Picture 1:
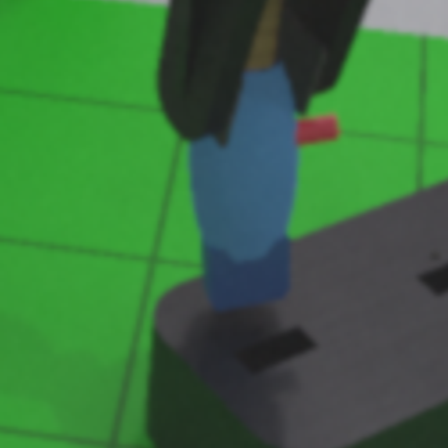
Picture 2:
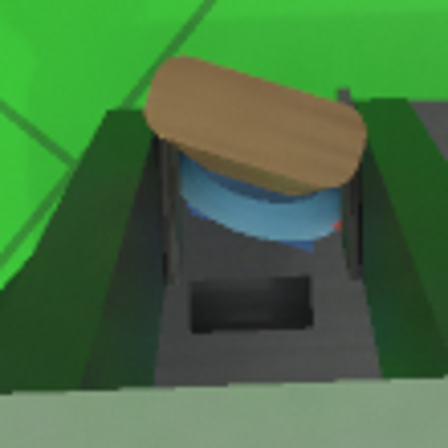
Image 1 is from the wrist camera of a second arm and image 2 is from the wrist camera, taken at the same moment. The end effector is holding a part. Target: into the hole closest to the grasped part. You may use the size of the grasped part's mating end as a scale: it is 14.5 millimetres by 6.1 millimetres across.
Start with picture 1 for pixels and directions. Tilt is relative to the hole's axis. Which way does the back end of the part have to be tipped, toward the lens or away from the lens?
Toward the lens
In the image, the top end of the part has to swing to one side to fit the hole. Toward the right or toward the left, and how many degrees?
Toward the right, 7°
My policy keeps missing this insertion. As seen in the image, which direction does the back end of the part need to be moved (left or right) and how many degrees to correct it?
Right, 7 degrees
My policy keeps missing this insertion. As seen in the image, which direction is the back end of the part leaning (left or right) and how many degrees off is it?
Left, 7 degrees
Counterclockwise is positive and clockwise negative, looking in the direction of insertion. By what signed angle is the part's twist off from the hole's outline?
-20°
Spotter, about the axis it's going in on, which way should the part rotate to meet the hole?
Counterclockwise
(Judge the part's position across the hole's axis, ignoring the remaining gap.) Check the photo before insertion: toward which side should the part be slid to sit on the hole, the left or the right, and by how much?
The right, 6.6 mm
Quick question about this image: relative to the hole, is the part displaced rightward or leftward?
It's displaced leftward.
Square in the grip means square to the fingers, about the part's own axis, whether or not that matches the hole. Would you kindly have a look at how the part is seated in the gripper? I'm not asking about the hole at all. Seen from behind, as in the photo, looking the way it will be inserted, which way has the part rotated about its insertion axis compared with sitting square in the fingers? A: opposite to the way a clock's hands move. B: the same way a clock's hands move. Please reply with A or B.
B
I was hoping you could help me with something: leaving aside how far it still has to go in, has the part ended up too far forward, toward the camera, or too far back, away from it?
back
